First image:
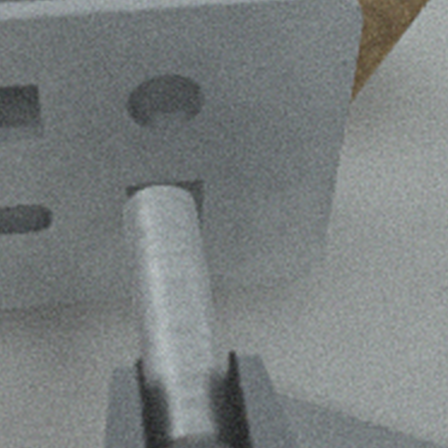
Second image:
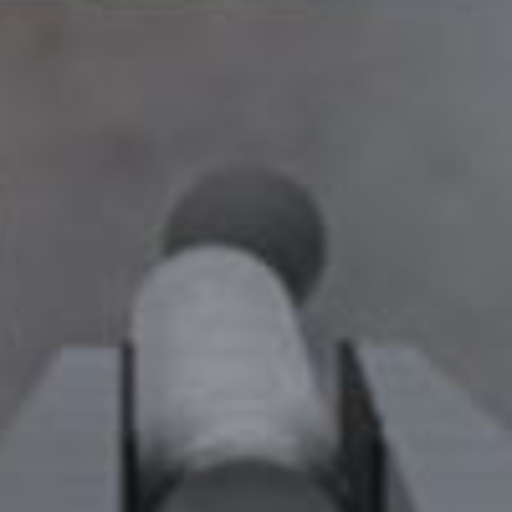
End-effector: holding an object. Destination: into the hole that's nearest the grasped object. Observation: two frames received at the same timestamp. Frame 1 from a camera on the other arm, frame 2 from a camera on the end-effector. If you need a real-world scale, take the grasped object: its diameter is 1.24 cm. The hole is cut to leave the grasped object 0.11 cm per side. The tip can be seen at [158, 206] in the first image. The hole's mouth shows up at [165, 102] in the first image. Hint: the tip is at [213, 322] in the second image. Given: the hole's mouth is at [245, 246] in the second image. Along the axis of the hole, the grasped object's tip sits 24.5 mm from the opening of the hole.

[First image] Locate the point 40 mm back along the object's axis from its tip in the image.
[190, 427]
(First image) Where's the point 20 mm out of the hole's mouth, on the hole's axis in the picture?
[178, 184]
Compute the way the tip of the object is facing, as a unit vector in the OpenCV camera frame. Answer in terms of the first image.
[-0.09, -0.66, 0.75]
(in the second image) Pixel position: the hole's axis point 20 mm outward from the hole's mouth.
[261, 308]
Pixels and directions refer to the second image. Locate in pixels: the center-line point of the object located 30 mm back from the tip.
[234, 458]
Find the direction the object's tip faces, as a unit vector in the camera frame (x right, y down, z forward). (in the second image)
[0.05, -0.08, 1.00]
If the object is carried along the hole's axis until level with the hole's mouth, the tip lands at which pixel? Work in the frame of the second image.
[200, 245]
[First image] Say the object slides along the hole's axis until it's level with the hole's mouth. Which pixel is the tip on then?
[144, 103]
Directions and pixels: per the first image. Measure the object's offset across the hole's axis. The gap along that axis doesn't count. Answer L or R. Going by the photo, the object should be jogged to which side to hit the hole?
R
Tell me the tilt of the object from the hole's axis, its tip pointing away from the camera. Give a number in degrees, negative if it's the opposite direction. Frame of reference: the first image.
0
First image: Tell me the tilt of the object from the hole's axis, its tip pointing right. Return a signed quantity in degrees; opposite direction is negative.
0
